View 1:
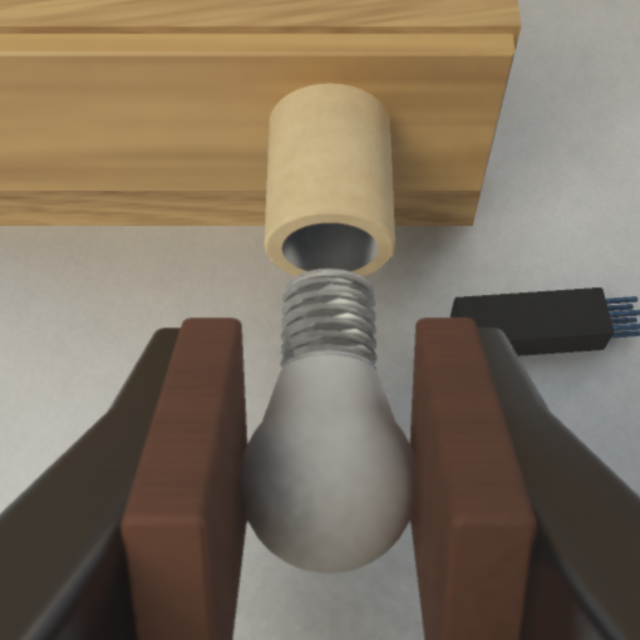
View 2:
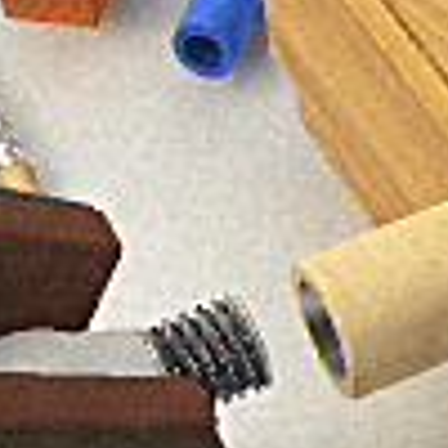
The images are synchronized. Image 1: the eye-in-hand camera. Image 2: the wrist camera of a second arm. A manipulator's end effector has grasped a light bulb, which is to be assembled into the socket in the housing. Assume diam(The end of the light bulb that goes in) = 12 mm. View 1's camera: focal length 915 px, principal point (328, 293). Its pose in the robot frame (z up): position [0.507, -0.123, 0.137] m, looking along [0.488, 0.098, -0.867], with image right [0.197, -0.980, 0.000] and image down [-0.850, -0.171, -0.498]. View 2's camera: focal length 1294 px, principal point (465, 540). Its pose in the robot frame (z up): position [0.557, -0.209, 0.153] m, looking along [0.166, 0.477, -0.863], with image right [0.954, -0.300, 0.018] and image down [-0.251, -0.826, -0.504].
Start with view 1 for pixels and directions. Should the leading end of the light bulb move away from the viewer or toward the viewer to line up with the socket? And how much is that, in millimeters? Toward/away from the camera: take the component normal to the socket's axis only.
4 mm away
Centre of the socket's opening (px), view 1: (329, 249)
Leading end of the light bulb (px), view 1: (328, 290)
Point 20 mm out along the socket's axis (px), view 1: (329, 385)
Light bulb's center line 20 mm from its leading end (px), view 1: (328, 439)
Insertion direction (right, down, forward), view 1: [0.00, -0.87, 0.50]
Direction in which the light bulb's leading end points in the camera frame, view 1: [0.00, -0.87, 0.50]
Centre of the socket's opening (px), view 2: (322, 332)
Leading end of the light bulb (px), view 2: (253, 339)
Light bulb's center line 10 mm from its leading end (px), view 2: (171, 371)
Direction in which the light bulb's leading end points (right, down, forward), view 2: [0.88, -0.41, 0.26]
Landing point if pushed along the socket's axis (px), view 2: (319, 312)
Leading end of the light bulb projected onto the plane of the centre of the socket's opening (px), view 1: (328, 235)

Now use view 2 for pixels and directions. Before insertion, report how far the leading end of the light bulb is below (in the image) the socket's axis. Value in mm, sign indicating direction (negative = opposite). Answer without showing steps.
-2

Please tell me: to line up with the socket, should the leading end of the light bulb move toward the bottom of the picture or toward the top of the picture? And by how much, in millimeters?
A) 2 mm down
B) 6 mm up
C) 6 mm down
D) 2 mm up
A
